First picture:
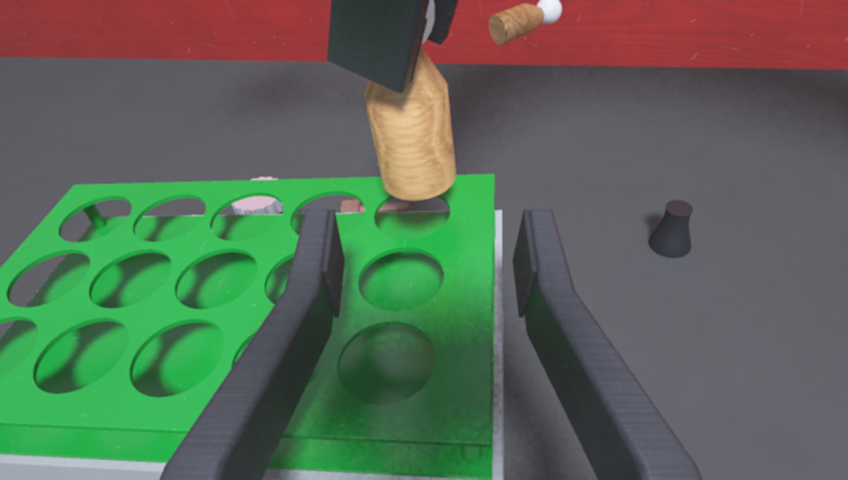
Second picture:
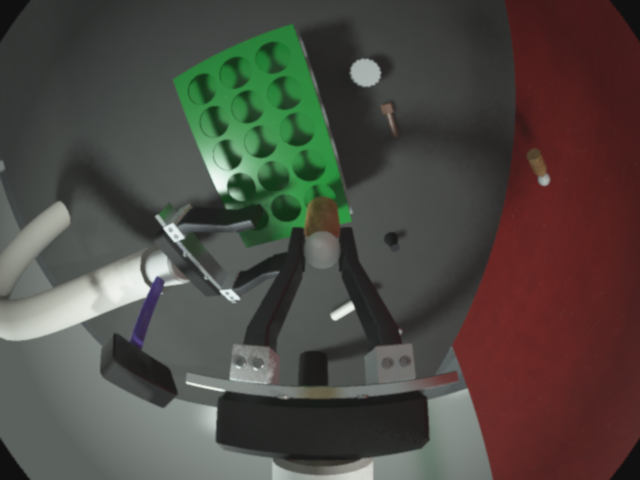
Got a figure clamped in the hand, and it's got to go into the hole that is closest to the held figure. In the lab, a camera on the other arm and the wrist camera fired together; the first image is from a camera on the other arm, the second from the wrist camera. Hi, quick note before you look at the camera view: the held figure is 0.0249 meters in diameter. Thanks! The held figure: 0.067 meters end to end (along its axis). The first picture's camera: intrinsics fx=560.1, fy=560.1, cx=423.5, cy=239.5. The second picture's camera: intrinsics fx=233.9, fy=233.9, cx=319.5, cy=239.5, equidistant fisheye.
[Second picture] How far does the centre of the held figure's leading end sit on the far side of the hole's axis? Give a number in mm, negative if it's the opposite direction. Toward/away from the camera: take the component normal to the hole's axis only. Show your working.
The second picture: leading end at (322, 210), hole at (319, 199)
The first picture: leading end at (419, 177), hole at (411, 213)
Let g be the gap along the axis, d the offset away from the second picture's camera, and s the offset to the right in the second picture
s ≈ 2.2 mm
In the second picture it looks 9.1 mm out along the axis: 0.39 g + 0.92 d - 0.01 s = 9.1
In the first picture it looks 11.4 mm out along the axis: 0.77 g - 0.3 d + 0.57 s = 11.4
Solving: g = 14.6 mm, d = 3.7 mm
Answer: +3.7
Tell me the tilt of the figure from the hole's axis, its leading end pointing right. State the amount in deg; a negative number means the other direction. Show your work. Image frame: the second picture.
Leading end at (322, 210)
50 mm back along its center line: (322, 244)
If it were straight, that would be at (323, 245)
The difference has a component of 1.1 px left
At about 1.61 px/mm, that's 1.1 / 1.61 = 0.7 mm
Its rear end leans asin(0.7 / 50) = 1° that way, so its leading end points right
Answer: +1
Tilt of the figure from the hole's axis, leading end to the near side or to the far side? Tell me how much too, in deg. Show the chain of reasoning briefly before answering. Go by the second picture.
If it were straight, the figure would be seen about 25° from end-on
It's seen about 25° from end-on
Its rear end leans 25 - 25 = 0°
Answer: 0 deg
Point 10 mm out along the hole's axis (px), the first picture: (408, 190)
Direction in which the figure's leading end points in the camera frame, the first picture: [0.12, 0.72, 0.69]
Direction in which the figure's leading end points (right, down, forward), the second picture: [0.01, -0.53, 0.85]
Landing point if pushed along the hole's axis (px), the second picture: (322, 203)
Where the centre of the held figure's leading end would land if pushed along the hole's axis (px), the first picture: (424, 210)
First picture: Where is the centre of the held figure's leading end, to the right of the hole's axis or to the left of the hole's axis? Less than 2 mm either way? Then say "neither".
Right
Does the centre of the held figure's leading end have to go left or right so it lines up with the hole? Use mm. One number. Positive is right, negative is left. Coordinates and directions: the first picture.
-4.3
